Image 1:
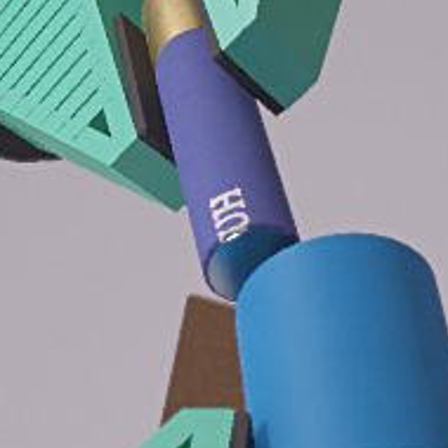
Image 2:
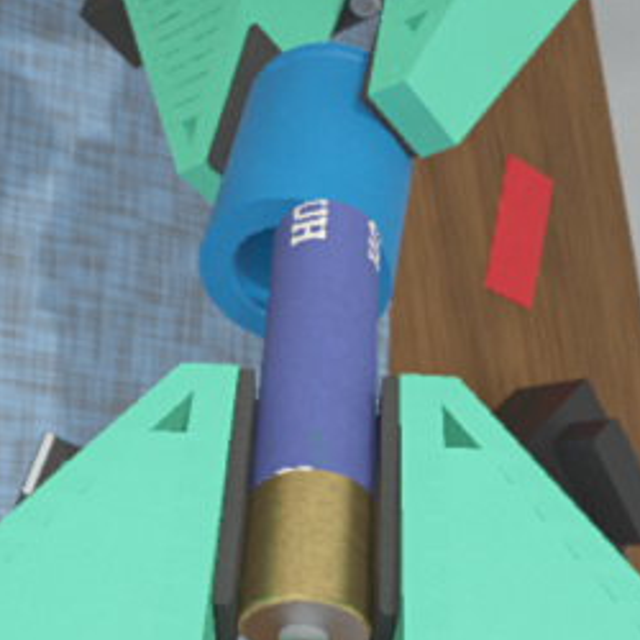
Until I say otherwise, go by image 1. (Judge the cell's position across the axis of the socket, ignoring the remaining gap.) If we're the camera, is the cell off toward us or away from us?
toward us
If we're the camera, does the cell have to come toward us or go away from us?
away from us
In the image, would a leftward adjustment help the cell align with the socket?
No
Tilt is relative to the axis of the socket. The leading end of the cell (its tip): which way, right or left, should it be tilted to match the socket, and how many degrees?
Left, 6°
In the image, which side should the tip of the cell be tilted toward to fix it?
Left
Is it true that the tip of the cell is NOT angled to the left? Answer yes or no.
yes
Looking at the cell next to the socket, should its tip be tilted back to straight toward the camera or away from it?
Its tip should be tilted back away from the camera.
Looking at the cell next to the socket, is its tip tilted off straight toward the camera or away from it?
Its tip is tilted off toward the camera.
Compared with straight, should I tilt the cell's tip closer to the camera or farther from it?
Farther from the camera.
